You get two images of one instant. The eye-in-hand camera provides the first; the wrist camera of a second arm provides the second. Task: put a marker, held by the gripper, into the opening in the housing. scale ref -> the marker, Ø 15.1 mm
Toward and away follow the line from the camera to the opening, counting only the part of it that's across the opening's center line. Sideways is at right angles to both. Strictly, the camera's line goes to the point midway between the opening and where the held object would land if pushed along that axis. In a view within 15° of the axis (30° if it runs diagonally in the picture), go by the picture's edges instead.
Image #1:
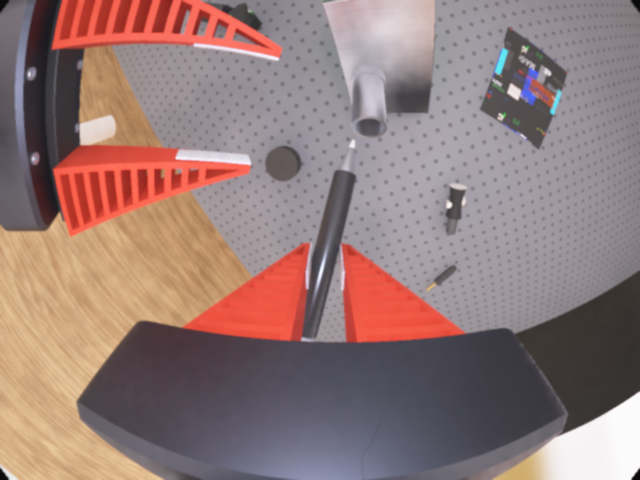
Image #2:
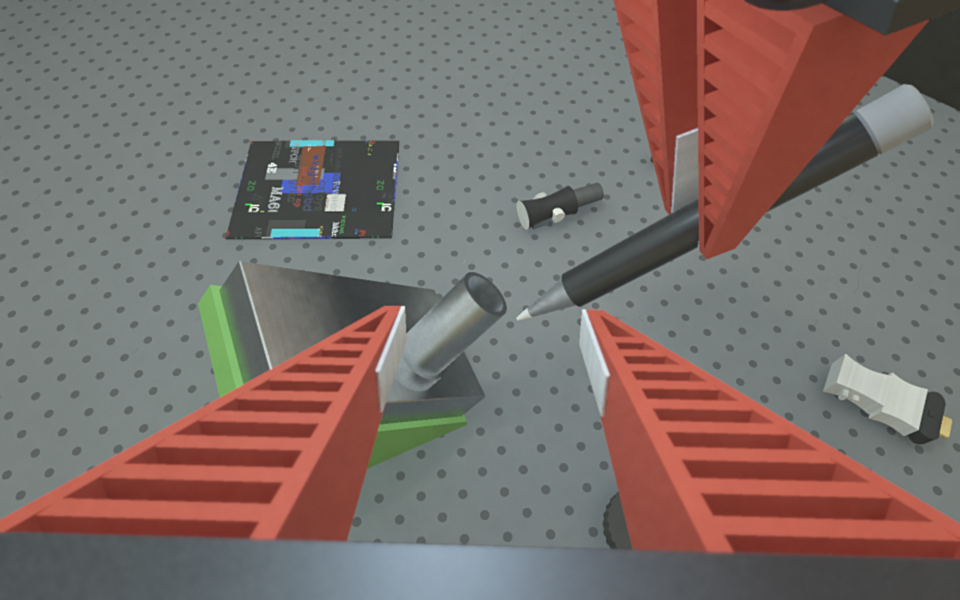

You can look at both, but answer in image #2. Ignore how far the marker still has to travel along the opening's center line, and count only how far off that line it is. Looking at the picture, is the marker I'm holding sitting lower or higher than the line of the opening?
lower
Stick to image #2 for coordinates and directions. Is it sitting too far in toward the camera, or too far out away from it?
Too far out away from it
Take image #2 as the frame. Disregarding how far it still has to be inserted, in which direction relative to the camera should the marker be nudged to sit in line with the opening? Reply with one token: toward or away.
toward
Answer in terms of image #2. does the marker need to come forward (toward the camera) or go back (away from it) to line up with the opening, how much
forward, 5.1 mm
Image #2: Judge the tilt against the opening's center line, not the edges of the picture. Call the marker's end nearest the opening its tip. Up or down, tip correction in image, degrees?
Down 12°
